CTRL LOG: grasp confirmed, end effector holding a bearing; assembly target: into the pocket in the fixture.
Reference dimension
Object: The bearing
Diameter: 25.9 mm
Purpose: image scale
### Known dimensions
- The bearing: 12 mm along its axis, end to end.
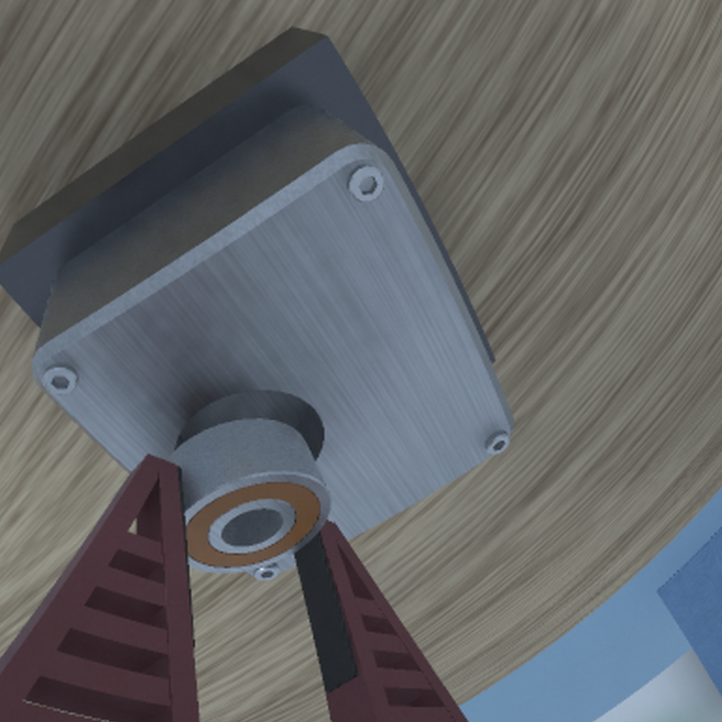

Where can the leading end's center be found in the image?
(234, 474)

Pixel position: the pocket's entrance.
(250, 449)

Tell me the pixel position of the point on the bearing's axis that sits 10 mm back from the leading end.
(249, 519)

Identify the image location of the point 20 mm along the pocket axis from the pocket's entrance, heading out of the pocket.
(269, 537)

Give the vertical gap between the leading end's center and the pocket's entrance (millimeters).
4.8 mm

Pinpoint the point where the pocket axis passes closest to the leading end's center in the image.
(254, 468)

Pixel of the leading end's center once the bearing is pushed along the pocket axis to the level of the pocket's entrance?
(231, 455)

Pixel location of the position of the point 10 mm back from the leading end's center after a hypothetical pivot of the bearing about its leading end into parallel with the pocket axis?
(242, 518)

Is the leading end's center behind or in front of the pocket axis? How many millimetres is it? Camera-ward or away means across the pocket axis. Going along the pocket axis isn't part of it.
behind, 0.6 mm

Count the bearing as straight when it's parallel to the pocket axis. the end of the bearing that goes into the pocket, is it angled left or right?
left

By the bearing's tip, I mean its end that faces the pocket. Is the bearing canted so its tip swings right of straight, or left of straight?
Left

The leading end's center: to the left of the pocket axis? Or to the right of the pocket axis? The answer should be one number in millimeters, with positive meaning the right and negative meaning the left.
-3.5

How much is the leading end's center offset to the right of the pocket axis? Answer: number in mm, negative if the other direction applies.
-3.5

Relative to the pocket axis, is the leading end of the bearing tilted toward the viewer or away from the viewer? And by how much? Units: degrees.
toward, 4°

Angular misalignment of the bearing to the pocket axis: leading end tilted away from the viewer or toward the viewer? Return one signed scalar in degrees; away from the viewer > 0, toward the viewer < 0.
-4
